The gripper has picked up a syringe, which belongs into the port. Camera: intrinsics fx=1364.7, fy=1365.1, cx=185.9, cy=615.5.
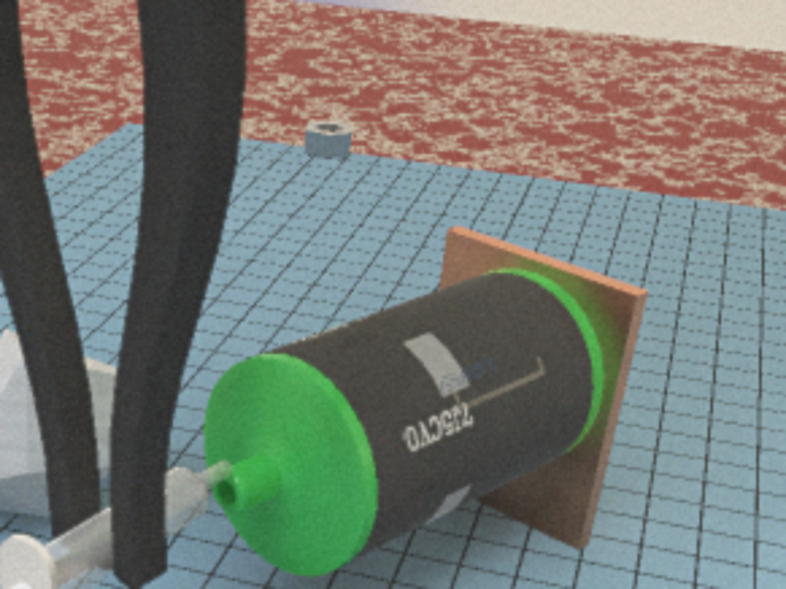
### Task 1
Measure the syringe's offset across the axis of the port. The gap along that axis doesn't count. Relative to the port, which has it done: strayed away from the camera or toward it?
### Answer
toward
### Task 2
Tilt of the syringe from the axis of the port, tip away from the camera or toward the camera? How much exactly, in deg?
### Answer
away, 9°
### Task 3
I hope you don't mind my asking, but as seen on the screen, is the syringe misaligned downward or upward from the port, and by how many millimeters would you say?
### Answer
Upward, 4.4 mm
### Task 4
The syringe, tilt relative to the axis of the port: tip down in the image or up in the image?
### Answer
up
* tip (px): (226, 467)
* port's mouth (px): (226, 492)
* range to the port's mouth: 26.6 cm
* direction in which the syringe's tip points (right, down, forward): [0.60, -0.44, 0.67]
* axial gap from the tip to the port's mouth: 0.4 mm
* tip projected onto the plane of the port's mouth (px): (228, 467)
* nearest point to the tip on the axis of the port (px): (224, 493)
